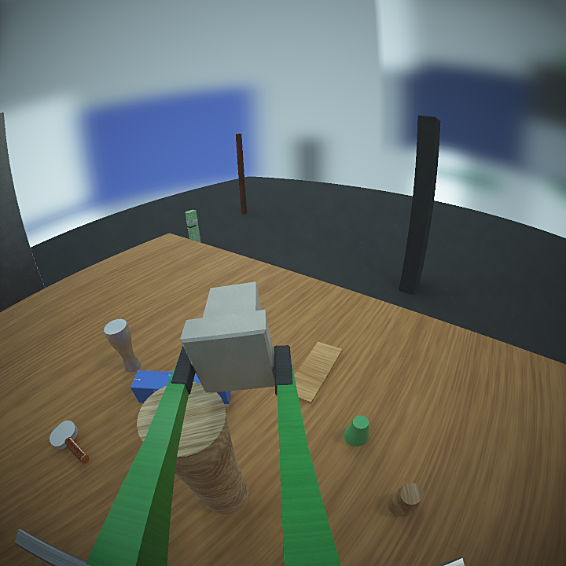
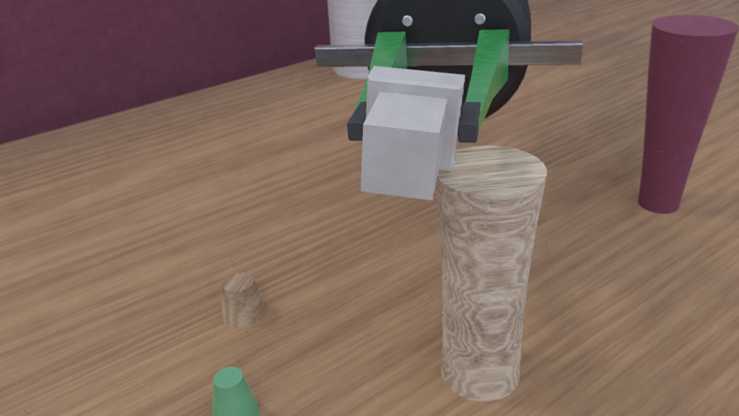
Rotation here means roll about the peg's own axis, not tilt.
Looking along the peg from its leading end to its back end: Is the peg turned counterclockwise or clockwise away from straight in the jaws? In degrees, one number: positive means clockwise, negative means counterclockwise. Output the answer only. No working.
6.9

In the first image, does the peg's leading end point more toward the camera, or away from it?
away
